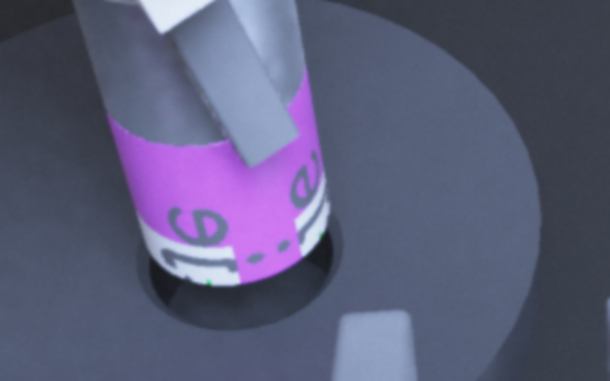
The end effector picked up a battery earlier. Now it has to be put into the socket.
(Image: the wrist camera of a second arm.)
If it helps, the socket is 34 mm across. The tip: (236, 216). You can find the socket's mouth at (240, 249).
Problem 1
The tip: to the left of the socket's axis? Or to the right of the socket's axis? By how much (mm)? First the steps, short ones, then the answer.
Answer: Tip at (236, 216), socket at (240, 249)
Gap along the axis ≈ 10.5 mm
Pushed straight in, it lands at (244, 255)
Its miss has a component of 3.1 px to the right
Scale that way ≈ 5.53 px/mm
Offset = 3.1 / 5.53 = 0.6 mm
Final answer: 0.6 mm right
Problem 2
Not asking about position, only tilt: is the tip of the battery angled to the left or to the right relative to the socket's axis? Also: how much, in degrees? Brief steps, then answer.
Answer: Tip at (236, 216)
20 mm back along its center line: (217, 133)
If it were straight, that would be at (220, 135)
The difference has a component of 3.2 px to the left
At about 6.02 px/mm, that's 3.2 / 6.02 = 0.5 mm
Its back end leans asin(0.5 / 20) = 1° that way, so its tip points to the right
Final answer: 1° right
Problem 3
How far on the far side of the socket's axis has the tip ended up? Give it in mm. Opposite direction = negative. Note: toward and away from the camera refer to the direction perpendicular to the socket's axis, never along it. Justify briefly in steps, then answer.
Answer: Tip at (236, 216), socket at (240, 249)
Gap along the axis ≈ 10.5 mm
Pushed straight in, it lands at (244, 255)
Its miss has a component of 6.4 px nearer to the camera
Scale that way ≈ 4.03 px/mm
Offset = 6.4 / 4.03 = 1.6 mm
Final answer: -1.6
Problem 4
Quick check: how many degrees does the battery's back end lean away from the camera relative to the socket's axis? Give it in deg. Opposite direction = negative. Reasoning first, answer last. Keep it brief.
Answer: Tip at (236, 216)
20 mm back along its center line: (217, 133)
If it were straight, that would be at (220, 135)
The difference has a component of 1.8 px further from the camera
At about 4.08 px/mm, that's 1.8 / 4.08 = 0.4 mm
Its back end leans asin(0.4 / 20) = 1° that way, so its tip points nearer to the camera
Final answer: 1
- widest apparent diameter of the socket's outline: 186 px
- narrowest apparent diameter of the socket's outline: 135 px
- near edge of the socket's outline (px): (253, 319)
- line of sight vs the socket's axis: 43°
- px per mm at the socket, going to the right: 5.5
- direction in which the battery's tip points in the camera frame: [0.05, 0.68, 0.73]
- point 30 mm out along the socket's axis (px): (216, 131)
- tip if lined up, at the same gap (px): (232, 210)
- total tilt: 2°
